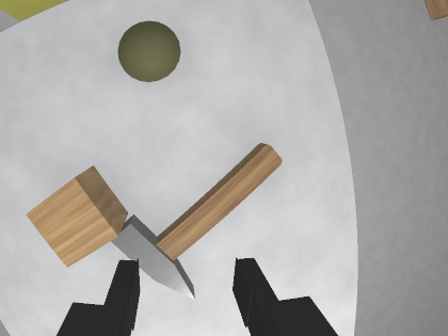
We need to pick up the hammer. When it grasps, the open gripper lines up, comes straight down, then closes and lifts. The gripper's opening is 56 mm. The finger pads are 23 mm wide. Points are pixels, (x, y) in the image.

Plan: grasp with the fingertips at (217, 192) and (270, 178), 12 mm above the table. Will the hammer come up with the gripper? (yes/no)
no
